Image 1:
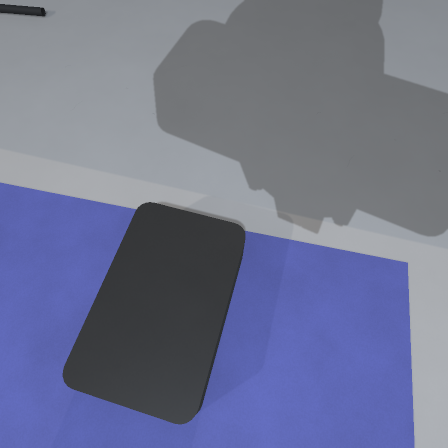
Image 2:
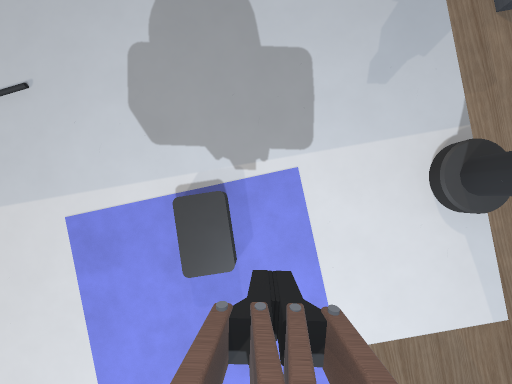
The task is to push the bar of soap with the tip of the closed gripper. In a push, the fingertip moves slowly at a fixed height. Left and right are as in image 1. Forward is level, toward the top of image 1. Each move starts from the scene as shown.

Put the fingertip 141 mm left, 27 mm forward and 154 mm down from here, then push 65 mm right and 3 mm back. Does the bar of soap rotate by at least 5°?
Yes.

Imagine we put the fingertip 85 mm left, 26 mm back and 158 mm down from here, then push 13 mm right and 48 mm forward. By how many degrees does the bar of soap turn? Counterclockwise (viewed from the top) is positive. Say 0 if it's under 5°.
-12

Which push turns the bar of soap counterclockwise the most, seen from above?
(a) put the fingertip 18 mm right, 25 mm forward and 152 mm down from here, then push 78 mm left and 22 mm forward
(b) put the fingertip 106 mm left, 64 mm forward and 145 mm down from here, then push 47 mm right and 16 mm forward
(a)

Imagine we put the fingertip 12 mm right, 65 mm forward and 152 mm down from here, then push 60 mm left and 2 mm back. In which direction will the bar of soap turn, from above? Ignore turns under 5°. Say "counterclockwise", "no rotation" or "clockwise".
counterclockwise

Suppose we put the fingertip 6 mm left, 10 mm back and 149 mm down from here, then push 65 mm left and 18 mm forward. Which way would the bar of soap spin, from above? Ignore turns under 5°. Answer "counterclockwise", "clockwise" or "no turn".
clockwise

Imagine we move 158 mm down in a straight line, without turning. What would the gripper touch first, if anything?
Nothing

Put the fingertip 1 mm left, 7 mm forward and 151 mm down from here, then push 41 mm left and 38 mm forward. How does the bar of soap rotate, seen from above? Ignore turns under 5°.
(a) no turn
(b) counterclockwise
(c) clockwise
b
